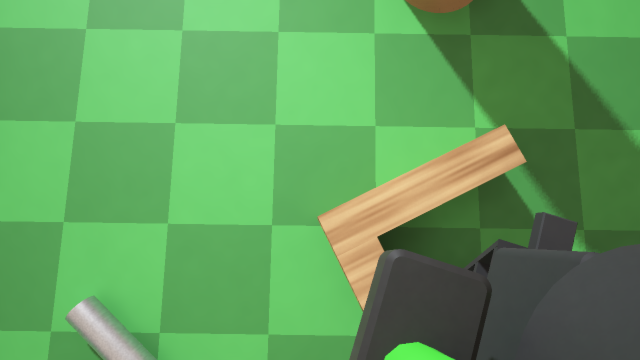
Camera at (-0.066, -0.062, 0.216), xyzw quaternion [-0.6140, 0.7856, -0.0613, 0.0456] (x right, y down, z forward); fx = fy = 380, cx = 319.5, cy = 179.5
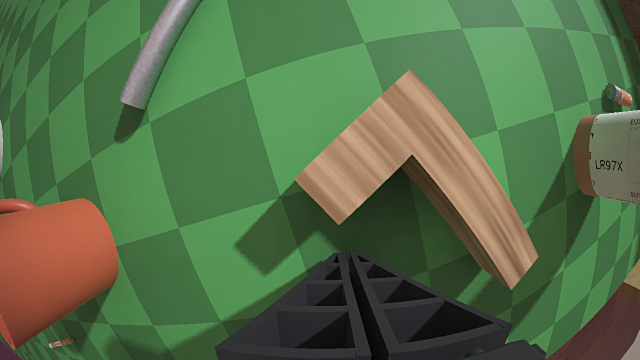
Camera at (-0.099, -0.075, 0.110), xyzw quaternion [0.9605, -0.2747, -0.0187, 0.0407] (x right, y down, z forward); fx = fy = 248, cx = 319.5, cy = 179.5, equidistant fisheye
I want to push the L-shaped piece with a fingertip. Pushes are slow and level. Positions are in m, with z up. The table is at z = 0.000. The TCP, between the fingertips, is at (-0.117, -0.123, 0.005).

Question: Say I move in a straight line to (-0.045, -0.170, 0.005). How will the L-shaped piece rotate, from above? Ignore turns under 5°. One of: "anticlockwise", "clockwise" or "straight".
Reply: anticlockwise

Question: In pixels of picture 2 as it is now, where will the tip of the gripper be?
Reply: (497, 257)

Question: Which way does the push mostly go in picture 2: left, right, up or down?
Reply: right

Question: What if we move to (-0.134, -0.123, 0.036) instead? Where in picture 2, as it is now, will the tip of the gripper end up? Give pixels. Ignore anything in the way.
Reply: (311, 326)
